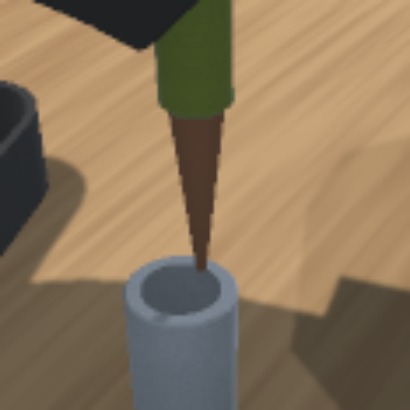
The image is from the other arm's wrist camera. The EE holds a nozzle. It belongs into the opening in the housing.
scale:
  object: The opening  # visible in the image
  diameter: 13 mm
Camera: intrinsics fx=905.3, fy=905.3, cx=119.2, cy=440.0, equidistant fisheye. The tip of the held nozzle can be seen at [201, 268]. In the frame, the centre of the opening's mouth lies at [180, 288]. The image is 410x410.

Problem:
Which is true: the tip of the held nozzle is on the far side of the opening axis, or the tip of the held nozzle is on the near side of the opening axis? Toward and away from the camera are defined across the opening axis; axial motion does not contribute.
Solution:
Far side
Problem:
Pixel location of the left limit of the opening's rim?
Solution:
[139, 289]
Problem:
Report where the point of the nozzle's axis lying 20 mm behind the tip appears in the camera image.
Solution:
[198, 160]
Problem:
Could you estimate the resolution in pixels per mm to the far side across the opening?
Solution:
4.0
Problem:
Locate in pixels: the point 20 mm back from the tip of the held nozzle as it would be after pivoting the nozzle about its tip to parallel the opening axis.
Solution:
[198, 160]
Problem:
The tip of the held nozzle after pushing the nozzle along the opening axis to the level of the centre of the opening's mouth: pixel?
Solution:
[201, 279]
